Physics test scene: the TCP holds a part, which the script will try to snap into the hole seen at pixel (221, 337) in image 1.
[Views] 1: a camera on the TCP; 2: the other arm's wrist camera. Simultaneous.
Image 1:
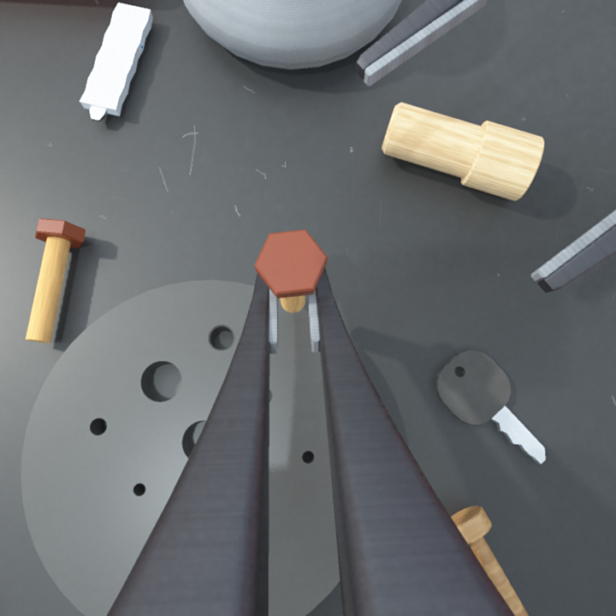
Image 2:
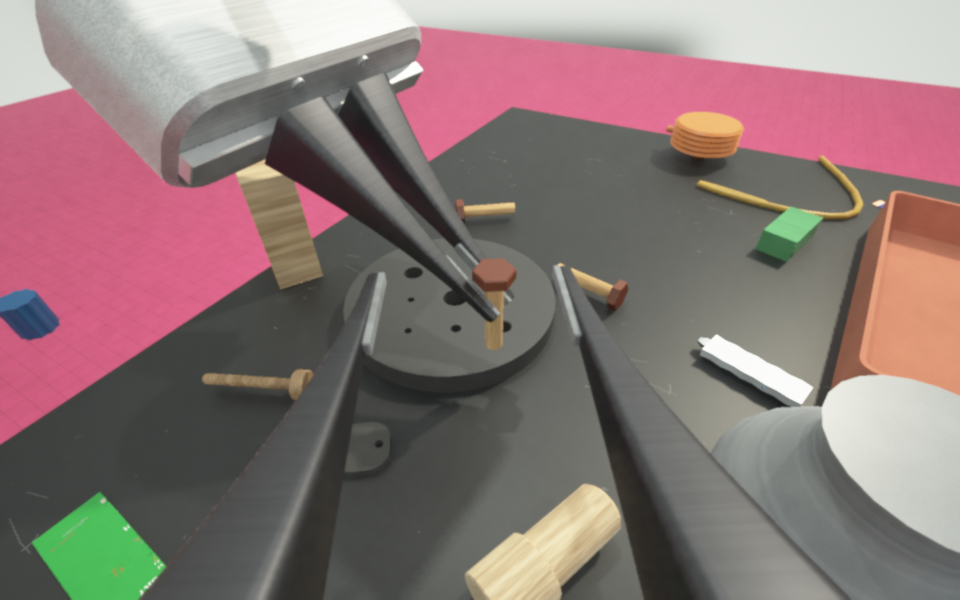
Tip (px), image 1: (292, 300)
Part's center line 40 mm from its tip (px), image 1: (291, 265)
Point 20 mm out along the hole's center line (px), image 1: (212, 327)
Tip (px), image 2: (493, 343)
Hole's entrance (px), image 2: (503, 326)
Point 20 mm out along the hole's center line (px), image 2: (504, 298)
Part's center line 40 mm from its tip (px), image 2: (494, 277)
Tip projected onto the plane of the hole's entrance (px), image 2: (493, 363)
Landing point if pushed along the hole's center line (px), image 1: (293, 309)

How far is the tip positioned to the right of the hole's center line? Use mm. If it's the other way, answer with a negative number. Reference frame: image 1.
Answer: 26

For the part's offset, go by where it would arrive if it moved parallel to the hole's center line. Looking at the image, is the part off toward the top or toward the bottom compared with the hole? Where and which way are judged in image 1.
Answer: It's off toward the top of the image.

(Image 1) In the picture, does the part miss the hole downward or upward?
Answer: It misses upward in the picture.

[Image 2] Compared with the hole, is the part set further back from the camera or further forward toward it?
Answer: Further forward

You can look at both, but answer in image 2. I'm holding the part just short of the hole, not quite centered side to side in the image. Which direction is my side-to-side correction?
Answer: Rightward.
